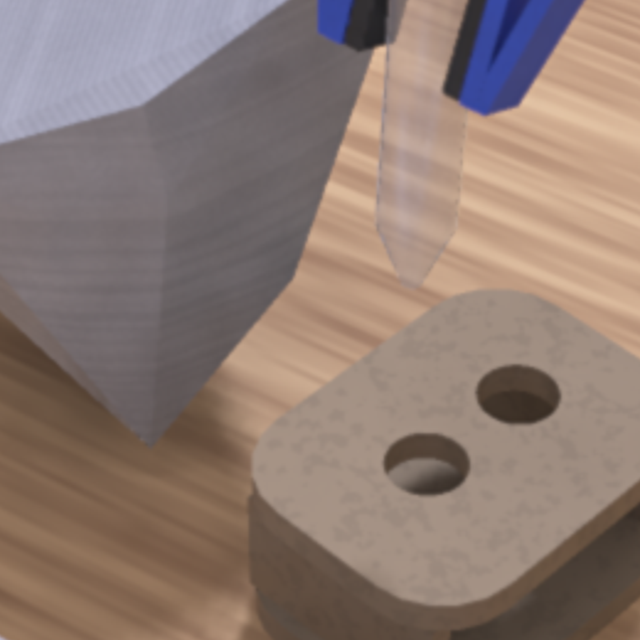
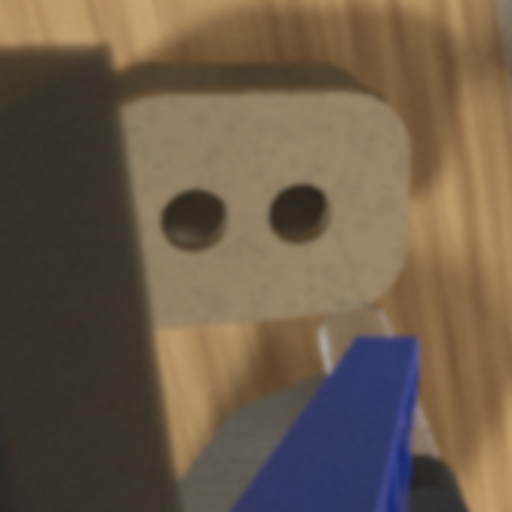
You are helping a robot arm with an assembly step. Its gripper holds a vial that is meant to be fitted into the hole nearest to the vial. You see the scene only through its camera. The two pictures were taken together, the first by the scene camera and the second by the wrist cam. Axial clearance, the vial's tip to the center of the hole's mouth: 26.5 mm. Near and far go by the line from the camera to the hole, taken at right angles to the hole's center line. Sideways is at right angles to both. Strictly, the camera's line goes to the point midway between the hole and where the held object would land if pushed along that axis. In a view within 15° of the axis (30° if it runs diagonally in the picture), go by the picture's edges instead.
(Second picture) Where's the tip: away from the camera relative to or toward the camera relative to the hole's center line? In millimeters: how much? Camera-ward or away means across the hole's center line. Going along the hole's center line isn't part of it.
away, 3 mm

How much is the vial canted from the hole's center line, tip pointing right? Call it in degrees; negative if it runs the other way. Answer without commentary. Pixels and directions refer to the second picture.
+7

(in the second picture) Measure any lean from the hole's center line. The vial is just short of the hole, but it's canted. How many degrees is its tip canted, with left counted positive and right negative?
-7°

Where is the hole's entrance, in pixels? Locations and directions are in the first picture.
[426, 464]

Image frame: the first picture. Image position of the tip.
[411, 283]

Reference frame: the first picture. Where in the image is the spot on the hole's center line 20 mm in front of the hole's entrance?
[433, 338]

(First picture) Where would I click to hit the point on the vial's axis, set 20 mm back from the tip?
[424, 124]

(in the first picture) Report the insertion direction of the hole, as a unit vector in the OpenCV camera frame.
[0.01, 0.63, 0.78]

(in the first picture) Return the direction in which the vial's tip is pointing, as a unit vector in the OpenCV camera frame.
[-0.03, 0.71, 0.70]

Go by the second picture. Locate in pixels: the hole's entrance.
[300, 214]

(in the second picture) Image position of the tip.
[346, 303]

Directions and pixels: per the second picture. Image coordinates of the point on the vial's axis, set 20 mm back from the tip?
[371, 385]

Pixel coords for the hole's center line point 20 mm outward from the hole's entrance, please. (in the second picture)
[331, 263]

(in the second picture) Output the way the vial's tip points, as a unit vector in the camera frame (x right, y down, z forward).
[-0.24, -0.38, 0.89]

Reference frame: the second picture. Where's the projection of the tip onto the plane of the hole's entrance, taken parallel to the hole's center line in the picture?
[303, 233]

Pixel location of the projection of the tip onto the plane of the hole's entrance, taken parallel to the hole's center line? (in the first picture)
[404, 452]

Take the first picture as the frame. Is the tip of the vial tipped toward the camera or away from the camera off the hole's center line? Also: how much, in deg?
toward, 7°

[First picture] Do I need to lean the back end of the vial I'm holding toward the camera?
Yes.
